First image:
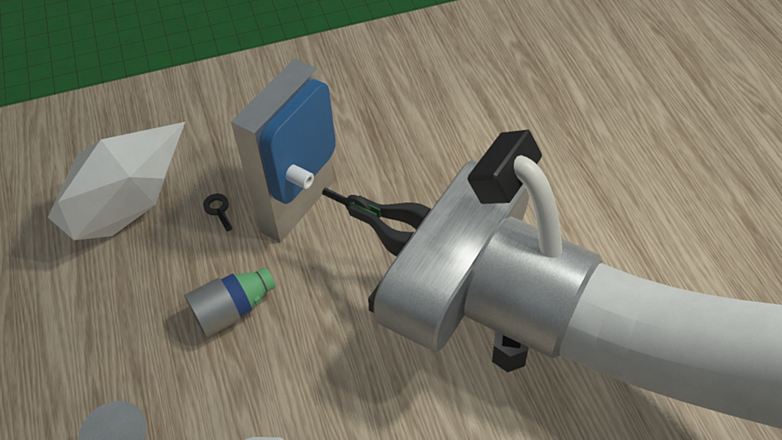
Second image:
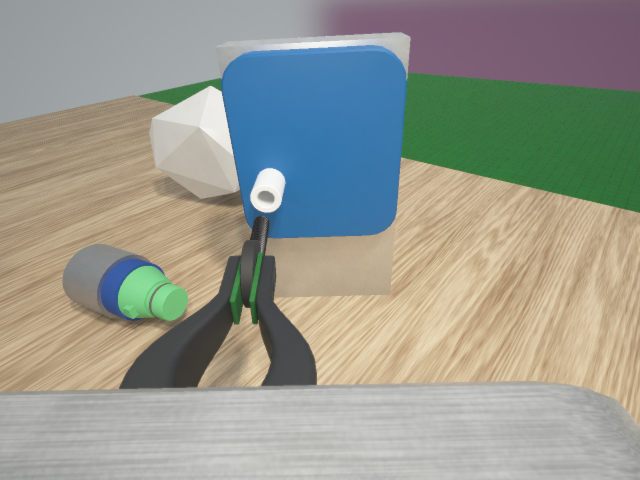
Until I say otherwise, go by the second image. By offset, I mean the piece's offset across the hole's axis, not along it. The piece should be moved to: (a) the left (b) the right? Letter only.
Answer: a
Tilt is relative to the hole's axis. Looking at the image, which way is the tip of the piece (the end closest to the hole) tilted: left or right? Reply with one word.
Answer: left
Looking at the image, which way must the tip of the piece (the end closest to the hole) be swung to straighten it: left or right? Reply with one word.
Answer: right
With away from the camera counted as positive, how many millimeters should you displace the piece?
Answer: -2.5 mm
